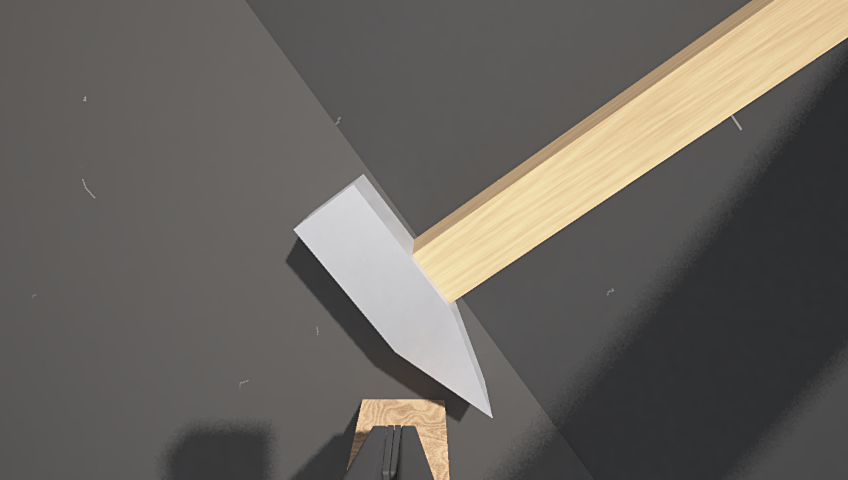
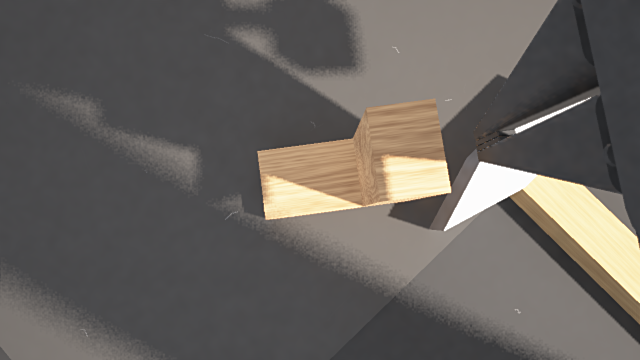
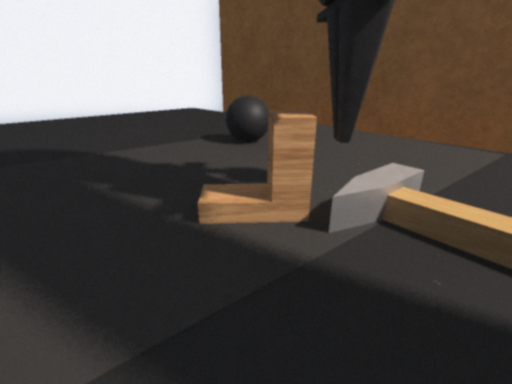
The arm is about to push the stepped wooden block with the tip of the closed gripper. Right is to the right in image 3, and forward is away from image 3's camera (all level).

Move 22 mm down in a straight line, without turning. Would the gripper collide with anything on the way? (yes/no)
no
